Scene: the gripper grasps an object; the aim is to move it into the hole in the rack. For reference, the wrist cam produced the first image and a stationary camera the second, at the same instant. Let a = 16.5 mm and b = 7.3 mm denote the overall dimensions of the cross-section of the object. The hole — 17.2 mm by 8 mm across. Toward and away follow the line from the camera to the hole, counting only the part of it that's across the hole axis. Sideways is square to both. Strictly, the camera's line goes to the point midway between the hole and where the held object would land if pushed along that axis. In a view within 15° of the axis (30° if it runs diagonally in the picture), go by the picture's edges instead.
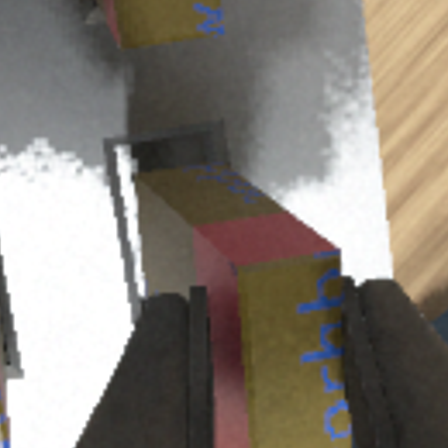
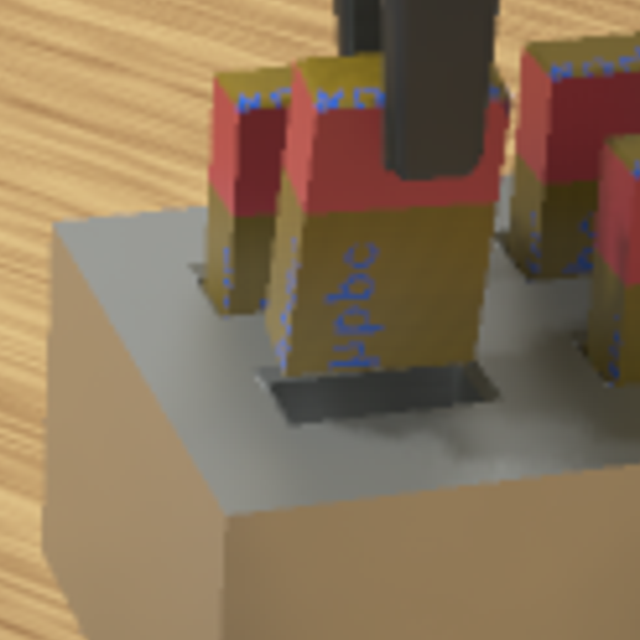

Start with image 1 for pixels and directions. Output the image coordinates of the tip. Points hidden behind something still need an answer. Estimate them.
[184, 264]
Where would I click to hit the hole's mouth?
[179, 240]
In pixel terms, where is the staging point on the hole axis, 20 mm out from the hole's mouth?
[214, 319]
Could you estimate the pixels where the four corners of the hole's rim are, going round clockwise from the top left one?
[116, 149], [213, 133], [240, 327], [147, 344]
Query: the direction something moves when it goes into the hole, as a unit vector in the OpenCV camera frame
[-0.22, -0.28, 0.94]
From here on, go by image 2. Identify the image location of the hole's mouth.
[377, 384]
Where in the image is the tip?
[368, 347]
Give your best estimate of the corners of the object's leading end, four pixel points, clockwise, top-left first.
[270, 330], [447, 318], [467, 363], [288, 376]
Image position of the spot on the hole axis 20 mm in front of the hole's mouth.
[390, 174]
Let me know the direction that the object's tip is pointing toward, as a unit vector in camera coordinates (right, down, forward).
[-0.09, 0.85, 0.52]
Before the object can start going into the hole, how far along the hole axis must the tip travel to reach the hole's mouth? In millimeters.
3.6 mm
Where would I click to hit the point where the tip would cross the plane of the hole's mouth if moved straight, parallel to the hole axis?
[366, 384]
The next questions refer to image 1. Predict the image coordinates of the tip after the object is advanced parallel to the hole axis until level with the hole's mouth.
[178, 251]
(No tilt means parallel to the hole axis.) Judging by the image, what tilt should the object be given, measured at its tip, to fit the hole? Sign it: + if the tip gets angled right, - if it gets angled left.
9°
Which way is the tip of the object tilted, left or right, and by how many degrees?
Left, 9 degrees
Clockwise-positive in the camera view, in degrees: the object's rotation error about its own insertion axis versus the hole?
4°
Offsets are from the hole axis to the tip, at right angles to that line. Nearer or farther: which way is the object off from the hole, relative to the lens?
Farther
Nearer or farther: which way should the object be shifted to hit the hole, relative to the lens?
Nearer
